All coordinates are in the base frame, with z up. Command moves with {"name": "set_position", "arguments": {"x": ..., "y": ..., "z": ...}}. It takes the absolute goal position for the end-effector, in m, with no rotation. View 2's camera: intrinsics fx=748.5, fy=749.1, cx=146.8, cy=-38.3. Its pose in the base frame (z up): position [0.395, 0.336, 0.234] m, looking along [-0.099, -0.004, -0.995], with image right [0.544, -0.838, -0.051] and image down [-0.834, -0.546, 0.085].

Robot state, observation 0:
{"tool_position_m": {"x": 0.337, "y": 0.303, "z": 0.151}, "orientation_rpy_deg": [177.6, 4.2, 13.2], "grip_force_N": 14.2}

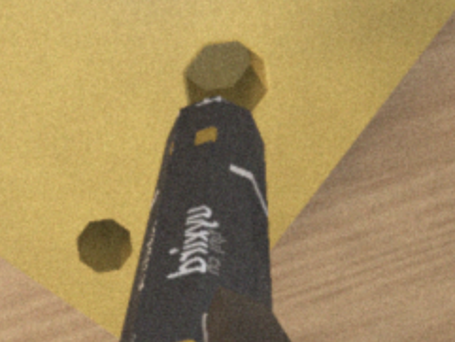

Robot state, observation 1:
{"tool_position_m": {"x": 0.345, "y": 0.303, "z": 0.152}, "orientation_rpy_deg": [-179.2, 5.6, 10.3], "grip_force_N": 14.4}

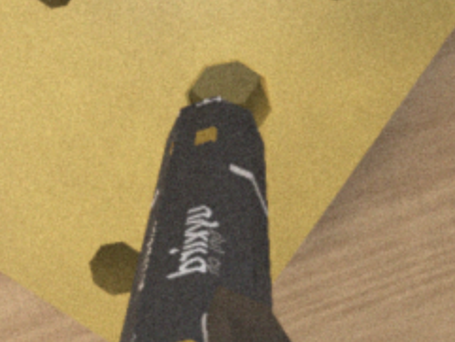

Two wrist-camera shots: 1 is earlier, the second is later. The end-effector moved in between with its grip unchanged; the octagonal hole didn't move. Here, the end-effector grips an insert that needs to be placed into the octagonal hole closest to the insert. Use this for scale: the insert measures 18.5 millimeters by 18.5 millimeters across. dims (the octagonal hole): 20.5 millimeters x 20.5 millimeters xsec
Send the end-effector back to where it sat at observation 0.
{"name": "set_position", "arguments": {"x": 0.337, "y": 0.303, "z": 0.151}}
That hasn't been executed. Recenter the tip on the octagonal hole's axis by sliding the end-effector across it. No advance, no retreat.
{"name": "set_position", "arguments": {"x": 0.345, "y": 0.297, "z": 0.152}}
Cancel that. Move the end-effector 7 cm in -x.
{"name": "set_position", "arguments": {"x": 0.275, "y": 0.303, "z": 0.152}}
